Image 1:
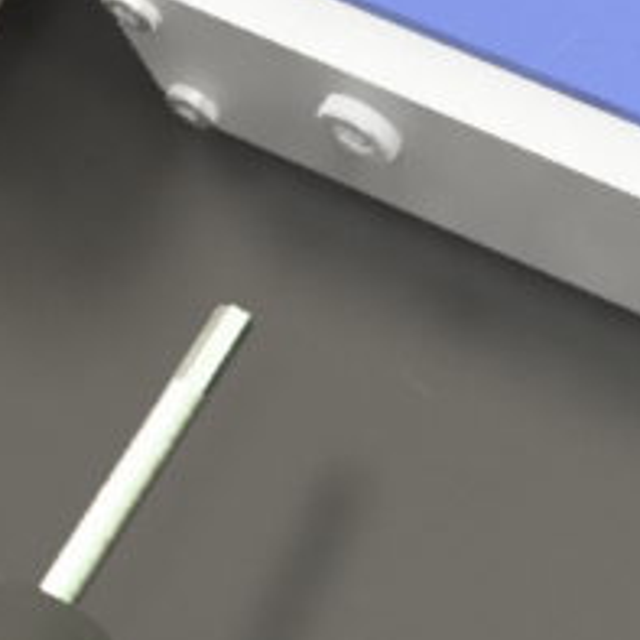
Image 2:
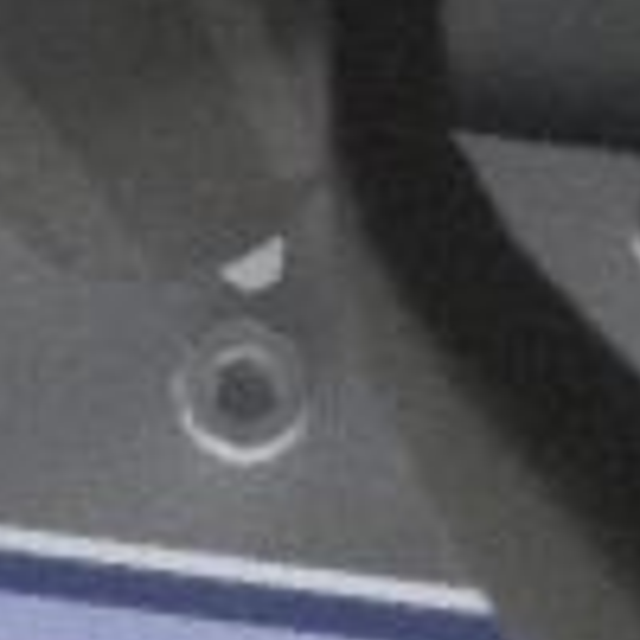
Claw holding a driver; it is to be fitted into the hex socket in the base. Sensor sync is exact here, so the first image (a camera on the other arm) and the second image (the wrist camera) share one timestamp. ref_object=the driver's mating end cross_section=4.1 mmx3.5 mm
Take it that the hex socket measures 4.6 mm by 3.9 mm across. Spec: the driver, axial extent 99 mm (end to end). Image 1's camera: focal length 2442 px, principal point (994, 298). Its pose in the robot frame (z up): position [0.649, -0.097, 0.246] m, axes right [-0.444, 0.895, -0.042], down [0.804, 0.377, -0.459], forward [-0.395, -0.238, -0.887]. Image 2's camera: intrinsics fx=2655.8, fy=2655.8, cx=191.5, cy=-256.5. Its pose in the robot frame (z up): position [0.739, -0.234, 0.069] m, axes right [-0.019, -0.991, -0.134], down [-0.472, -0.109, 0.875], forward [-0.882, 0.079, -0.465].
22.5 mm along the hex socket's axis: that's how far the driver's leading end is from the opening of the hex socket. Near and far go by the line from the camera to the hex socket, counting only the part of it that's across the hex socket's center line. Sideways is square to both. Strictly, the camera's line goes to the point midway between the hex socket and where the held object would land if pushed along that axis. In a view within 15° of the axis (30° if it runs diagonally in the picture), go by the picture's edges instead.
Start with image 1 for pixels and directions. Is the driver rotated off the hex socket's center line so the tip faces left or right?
left
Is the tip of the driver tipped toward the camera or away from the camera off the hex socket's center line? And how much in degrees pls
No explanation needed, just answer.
away, 8 degrees
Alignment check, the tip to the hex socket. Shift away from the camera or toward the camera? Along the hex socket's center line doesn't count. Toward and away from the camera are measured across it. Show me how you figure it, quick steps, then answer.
Image 1: tip at (237, 314), hex socket at (352, 139)
Image 2: tip at (252, 258), hex socket at (245, 384)
Let g be the gap along the axis, d the offset away from image 1's camera, and s the offset to the right in image 1
s ≈ 0.7 mm
In image 1 it looks 21.9 mm out along the axis: 0.95 g + 0.32 d = 21.9
In image 2 it looks 7.3 mm out along the axis: 0.25 g + 0.77 d + 0.59 s = 7.3
Solving: g = 22.5 mm, d = 1.6 mm
Final answer: toward
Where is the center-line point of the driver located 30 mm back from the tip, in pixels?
(84, 555)
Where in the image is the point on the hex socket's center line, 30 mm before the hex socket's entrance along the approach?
(193, 366)
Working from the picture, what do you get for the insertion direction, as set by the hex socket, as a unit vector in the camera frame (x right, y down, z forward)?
[0.44, -0.80, 0.40]
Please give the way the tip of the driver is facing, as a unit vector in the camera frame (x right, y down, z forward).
[0.35, -0.79, 0.51]
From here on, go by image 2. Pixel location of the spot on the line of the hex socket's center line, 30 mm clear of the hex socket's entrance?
(245, 247)
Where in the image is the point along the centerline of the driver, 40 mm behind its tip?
(149, 73)
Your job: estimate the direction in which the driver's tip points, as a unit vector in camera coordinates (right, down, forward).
[0.14, 0.39, 0.91]
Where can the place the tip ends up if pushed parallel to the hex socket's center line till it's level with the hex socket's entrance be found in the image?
(252, 359)
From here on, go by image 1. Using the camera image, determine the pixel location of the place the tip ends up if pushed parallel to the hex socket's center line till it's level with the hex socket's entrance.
(355, 146)
